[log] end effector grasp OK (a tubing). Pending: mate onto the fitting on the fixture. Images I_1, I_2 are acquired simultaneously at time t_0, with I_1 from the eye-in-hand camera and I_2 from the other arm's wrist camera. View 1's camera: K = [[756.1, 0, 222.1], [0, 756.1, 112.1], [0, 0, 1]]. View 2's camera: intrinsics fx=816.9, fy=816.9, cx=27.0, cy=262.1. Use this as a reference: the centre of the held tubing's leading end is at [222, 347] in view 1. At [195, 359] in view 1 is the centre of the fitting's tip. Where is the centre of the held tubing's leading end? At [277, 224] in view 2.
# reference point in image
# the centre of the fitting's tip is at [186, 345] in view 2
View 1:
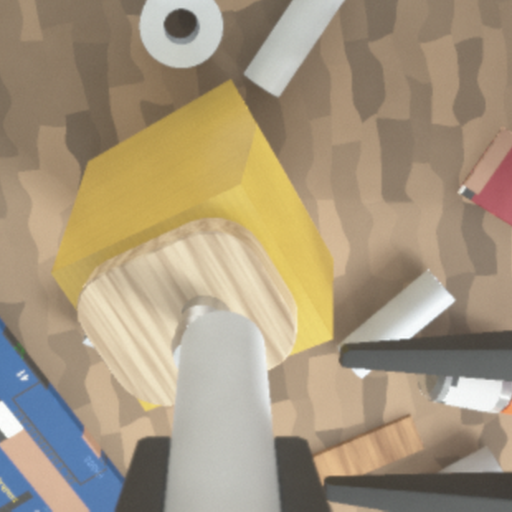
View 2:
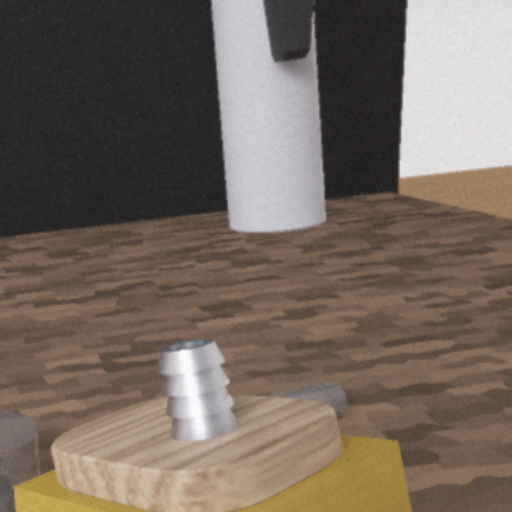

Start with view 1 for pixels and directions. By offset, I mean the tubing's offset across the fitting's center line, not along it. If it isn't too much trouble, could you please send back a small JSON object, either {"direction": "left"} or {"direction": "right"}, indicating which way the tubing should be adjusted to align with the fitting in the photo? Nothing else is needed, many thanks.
{"direction": "left"}

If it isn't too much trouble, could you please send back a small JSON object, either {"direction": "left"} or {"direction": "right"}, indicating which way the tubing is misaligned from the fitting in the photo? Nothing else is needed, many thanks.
{"direction": "right"}

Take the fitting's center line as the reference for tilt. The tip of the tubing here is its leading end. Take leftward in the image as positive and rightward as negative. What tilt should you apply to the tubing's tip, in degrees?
-7°

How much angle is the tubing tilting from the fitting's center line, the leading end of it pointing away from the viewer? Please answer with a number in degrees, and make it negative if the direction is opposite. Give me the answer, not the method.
+6

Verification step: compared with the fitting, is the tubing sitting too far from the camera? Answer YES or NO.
NO

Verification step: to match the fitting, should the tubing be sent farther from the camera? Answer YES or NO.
YES
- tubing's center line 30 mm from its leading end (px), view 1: [222, 471]
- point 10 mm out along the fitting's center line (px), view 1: [186, 393]
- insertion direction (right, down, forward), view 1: [0.14, -0.33, 0.93]
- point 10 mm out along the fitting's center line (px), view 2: [174, 287]
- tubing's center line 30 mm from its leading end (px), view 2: [263, 31]
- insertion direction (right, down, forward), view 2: [0.21, 0.98, 0.04]
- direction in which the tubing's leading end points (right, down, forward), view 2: [0.12, 0.98, 0.17]
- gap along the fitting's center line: 17 mm
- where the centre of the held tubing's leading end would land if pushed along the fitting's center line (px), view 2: [298, 329]
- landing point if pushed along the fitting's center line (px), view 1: [234, 293]

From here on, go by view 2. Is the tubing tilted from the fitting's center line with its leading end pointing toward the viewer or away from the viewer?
away

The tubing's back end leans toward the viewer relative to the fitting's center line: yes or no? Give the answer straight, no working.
yes

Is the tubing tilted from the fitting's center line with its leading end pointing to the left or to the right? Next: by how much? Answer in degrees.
left, 7°
